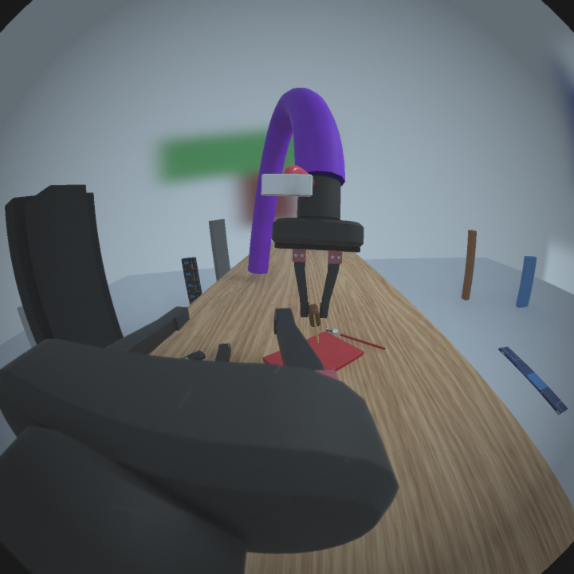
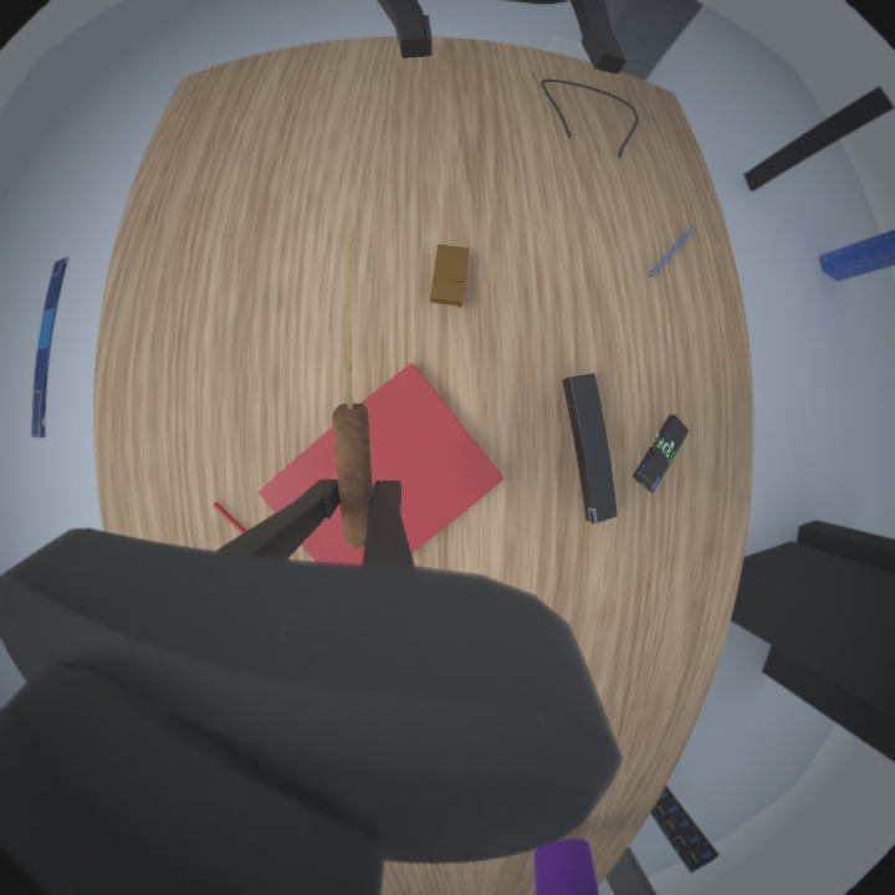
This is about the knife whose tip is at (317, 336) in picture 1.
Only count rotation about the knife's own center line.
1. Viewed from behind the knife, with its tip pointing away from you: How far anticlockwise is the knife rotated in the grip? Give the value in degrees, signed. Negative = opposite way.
-13

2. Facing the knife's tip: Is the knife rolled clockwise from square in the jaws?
no

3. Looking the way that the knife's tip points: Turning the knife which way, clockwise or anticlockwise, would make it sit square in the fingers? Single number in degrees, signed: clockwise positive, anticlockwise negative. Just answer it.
-13
